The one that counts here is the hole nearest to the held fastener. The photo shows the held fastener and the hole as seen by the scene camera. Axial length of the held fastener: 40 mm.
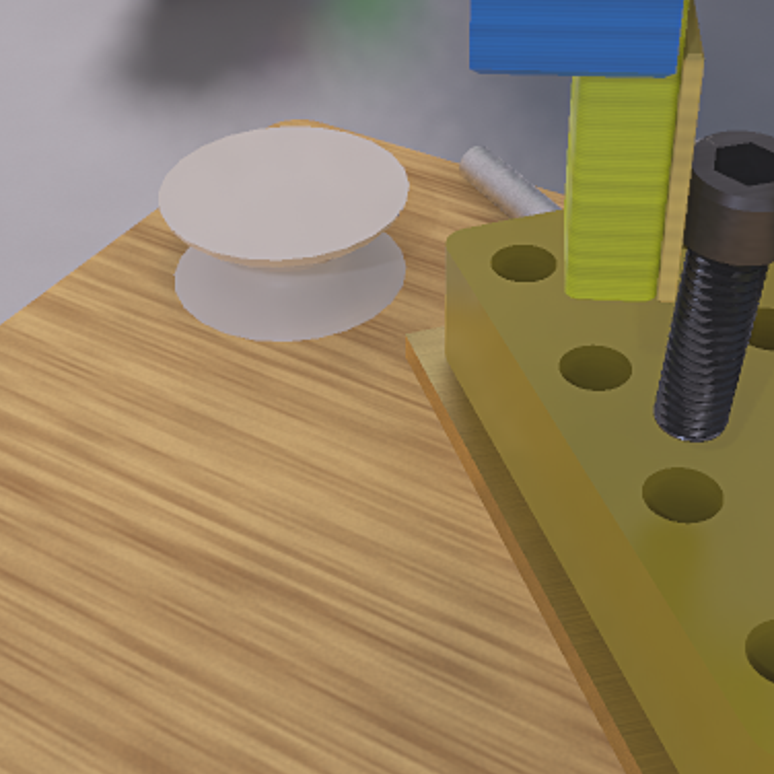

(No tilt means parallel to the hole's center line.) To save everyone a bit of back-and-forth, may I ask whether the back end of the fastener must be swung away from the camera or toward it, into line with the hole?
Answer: Away
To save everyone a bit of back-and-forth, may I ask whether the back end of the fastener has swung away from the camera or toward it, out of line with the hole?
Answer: Toward
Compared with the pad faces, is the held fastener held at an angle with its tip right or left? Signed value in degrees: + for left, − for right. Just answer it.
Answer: 3
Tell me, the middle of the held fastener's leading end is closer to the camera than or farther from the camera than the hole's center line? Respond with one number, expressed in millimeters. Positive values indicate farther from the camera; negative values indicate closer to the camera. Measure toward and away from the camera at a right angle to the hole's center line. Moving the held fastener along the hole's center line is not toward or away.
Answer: 2.9
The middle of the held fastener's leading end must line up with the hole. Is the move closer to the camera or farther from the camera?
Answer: Closer
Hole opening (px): [682, 494]
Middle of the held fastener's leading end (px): [689, 418]
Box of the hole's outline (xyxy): [641, 467, 723, 523]
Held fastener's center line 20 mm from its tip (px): [717, 302]
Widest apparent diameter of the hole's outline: 83 px
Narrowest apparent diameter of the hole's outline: 55 px
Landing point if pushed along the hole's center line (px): [680, 479]
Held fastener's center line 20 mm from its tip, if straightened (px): [707, 295]
